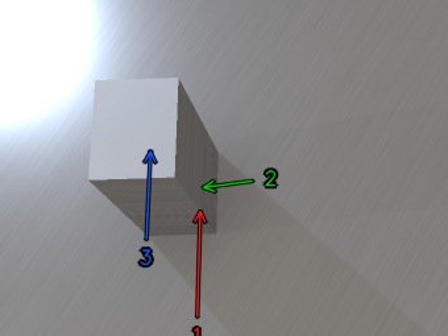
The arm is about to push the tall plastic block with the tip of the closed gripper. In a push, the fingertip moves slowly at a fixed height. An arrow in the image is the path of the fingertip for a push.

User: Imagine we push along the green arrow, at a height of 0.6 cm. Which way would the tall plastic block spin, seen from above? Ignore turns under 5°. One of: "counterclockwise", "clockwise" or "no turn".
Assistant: no turn
